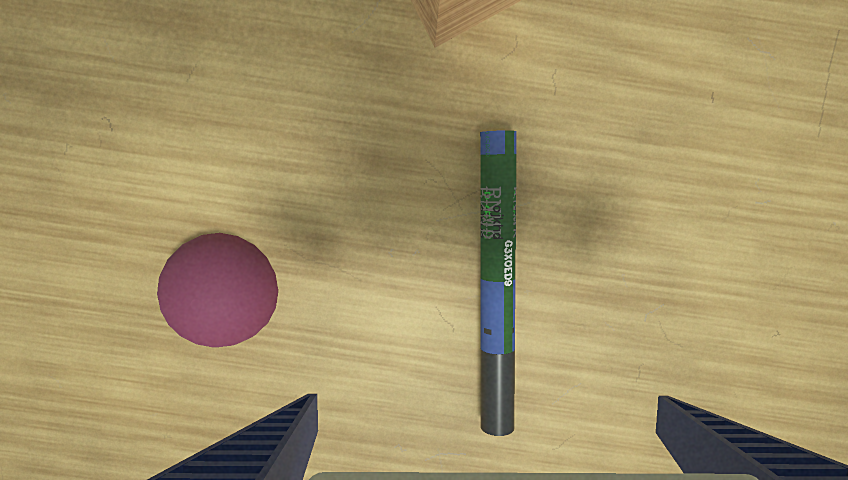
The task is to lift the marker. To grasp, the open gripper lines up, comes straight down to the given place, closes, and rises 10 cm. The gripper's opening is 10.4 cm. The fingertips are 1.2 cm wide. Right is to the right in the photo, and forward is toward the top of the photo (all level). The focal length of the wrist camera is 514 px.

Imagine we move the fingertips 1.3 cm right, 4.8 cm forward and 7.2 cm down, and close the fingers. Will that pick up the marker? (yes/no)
no

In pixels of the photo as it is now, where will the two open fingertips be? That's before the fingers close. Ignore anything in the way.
[379, 228] and [620, 229]

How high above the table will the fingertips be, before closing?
2.0 cm

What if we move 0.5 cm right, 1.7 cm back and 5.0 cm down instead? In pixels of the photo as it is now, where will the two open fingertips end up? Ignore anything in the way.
[355, 391] and [610, 393]

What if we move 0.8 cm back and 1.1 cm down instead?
[325, 418] and [640, 420]
